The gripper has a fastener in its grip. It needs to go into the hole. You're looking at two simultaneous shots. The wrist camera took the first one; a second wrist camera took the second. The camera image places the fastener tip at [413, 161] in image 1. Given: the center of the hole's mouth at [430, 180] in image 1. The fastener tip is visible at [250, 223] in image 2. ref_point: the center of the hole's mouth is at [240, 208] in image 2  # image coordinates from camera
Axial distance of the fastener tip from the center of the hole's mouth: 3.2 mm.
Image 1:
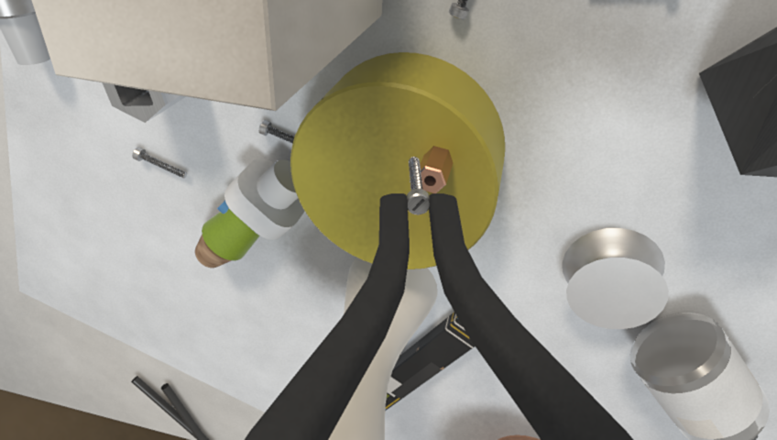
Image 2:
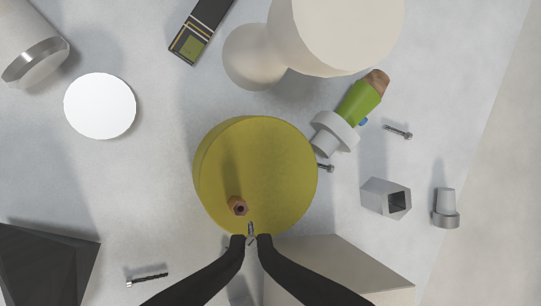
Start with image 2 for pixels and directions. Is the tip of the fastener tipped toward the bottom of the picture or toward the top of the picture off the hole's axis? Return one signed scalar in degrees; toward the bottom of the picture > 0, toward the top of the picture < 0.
-3

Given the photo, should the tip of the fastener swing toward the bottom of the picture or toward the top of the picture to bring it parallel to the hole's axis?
down

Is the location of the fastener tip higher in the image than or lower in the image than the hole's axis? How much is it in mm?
7 mm lower

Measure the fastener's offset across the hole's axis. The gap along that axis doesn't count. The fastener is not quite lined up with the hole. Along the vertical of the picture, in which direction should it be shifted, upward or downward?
Upward

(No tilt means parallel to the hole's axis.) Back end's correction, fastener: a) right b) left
a

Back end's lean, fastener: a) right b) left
b

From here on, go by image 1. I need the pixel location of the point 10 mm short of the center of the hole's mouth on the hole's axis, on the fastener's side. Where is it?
[422, 199]

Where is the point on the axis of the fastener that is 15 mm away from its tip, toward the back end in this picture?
[416, 187]

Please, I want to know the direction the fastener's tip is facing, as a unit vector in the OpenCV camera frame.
[0.00, -0.53, 0.85]

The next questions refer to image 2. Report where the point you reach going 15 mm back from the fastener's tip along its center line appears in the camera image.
[251, 235]

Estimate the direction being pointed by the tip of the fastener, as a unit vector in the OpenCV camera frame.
[-0.06, -0.16, 0.99]

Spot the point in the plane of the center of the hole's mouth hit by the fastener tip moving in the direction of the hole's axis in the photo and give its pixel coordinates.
[249, 222]

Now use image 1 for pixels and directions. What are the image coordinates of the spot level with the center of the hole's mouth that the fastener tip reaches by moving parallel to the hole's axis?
[416, 156]
